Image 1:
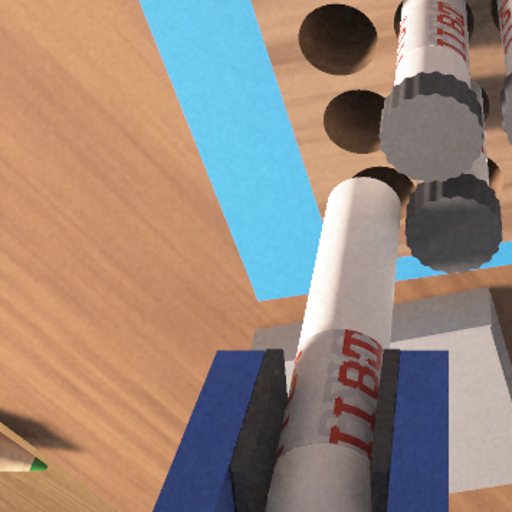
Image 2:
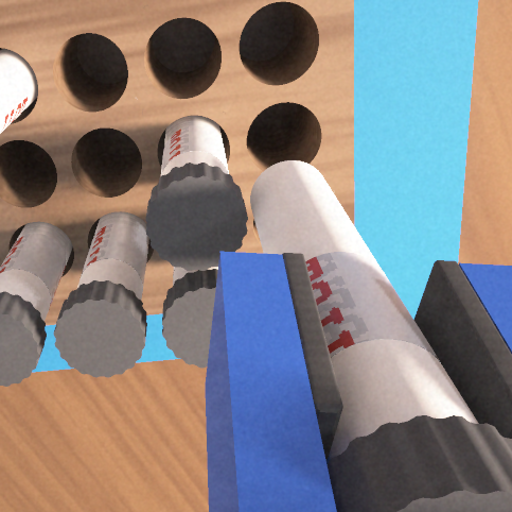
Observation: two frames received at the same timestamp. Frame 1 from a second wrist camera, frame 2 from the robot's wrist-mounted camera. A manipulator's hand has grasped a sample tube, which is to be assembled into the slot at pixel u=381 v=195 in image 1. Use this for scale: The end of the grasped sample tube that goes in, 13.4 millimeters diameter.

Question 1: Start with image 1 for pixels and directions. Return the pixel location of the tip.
(364, 204)
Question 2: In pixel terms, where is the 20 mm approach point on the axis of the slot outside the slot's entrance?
(375, 252)
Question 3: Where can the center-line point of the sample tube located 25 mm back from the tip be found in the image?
(351, 297)
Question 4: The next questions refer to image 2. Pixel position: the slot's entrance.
(278, 44)
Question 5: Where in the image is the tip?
(287, 195)
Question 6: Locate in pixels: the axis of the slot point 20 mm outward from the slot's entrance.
(293, 58)
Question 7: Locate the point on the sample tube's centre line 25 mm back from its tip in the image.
(313, 254)
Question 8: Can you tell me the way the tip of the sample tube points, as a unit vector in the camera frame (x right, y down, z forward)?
[0.06, -0.46, 0.88]
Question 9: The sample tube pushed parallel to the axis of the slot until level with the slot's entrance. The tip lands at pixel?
(267, 147)
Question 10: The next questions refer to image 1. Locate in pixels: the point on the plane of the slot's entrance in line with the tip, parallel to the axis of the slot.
(376, 115)
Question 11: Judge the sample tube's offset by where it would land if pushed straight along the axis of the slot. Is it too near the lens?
Yes
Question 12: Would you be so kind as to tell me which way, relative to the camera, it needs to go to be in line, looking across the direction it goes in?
Away from the camera
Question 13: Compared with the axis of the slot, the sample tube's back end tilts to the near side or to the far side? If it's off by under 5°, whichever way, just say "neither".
neither
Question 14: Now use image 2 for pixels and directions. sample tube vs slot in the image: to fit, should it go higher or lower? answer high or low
high
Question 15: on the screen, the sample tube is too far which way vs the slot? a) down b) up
a
